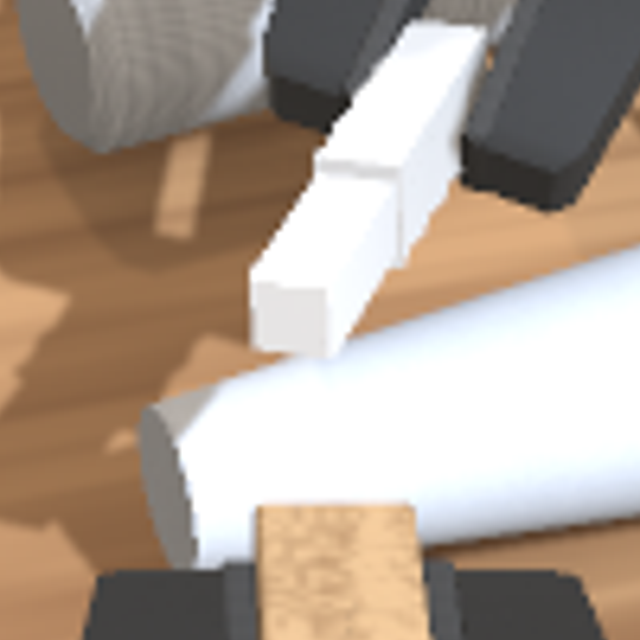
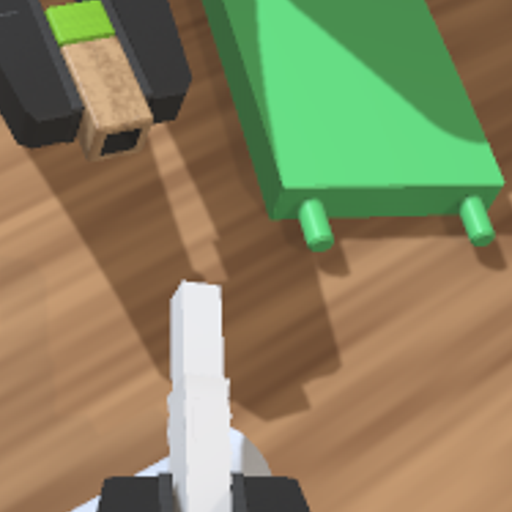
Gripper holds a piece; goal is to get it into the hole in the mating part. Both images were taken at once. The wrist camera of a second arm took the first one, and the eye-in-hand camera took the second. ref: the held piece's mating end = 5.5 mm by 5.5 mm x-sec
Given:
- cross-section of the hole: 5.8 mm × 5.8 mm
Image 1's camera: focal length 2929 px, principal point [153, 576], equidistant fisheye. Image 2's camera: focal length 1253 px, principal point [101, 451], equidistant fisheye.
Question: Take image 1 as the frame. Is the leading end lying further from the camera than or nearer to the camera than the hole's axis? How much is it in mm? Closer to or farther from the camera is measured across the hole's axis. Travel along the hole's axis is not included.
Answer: nearer, 0.7 mm
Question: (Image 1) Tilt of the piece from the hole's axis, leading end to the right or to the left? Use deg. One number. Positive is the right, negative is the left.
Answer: -21
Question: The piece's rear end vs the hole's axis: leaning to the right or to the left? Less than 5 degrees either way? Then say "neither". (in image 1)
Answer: right
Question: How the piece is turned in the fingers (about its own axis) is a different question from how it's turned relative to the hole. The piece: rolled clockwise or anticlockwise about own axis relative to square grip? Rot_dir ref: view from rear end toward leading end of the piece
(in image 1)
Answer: clockwise
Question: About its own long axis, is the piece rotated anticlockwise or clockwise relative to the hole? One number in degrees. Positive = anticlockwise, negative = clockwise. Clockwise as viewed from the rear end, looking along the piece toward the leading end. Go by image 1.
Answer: -4
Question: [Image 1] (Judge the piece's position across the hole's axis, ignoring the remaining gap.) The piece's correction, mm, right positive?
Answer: 1.3 mm
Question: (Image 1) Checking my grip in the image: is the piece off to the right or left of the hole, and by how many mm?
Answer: Left, 1.3 mm
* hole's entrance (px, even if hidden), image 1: [331, 563]
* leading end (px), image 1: [290, 319]
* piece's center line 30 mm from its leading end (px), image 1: [420, 116]
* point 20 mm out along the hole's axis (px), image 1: [315, 378]
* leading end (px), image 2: [195, 292]
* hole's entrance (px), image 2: [120, 142]
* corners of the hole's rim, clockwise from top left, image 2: [106, 134], [142, 127], [134, 148], [99, 156]
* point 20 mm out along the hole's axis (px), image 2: [169, 257]
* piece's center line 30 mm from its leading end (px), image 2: [200, 496]
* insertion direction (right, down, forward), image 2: [-0.34, -0.90, 0.26]
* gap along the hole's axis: 26.3 mm
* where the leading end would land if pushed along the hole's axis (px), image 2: [130, 138]
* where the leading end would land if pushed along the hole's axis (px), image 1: [307, 555]
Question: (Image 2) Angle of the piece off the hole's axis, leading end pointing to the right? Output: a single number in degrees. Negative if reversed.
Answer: +18
